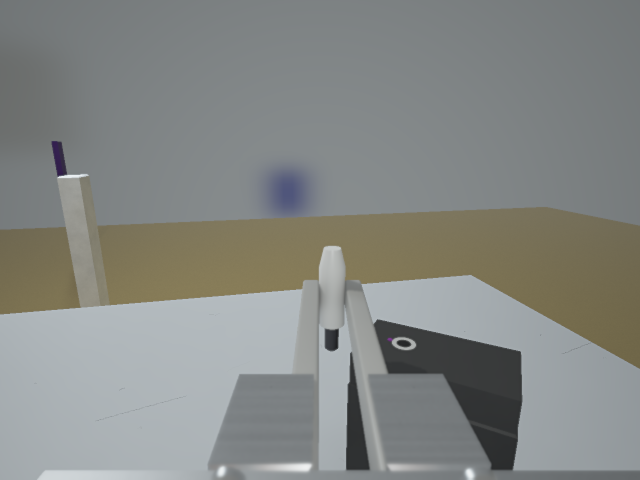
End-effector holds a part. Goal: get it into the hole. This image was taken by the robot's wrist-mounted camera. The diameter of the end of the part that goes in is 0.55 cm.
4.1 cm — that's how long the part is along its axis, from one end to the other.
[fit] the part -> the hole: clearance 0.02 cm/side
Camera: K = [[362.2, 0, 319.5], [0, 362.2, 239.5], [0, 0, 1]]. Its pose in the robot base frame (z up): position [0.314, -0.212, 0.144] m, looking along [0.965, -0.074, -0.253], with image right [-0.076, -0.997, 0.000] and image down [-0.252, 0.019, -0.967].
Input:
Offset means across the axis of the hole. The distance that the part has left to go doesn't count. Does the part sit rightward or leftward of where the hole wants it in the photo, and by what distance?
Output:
Leftward, 28.6 mm
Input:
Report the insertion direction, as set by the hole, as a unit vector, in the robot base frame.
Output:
[0.00, 0.00, -1.00]
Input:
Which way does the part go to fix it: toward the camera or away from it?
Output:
Away from the camera, 10.6 mm.
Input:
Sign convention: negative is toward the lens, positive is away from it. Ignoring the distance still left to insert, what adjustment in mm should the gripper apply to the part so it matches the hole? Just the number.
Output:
10.6
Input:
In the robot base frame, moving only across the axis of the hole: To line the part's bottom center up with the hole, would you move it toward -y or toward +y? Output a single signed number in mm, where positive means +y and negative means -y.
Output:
-30.2
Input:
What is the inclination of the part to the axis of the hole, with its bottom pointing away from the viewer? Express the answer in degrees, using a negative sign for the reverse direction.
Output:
0
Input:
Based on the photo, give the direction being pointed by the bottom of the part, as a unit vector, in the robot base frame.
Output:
[0.00, 0.00, -1.00]
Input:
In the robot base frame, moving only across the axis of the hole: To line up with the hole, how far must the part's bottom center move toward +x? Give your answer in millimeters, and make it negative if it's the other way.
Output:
4.0
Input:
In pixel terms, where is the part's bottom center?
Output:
[331, 348]
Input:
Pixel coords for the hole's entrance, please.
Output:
[403, 343]
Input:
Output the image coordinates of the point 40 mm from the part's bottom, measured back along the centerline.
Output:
[332, 250]
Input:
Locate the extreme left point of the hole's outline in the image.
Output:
[396, 342]
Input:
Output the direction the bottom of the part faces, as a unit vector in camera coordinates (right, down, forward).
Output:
[0.00, 0.97, 0.25]
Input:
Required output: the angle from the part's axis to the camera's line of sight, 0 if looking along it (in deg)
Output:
59°
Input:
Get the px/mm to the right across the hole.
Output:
2.5
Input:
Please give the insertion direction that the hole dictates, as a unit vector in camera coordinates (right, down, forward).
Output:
[0.00, 0.97, 0.25]
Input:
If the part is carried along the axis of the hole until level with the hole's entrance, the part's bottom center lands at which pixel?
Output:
[331, 351]
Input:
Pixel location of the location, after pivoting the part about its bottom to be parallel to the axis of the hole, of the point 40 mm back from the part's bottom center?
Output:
[332, 250]
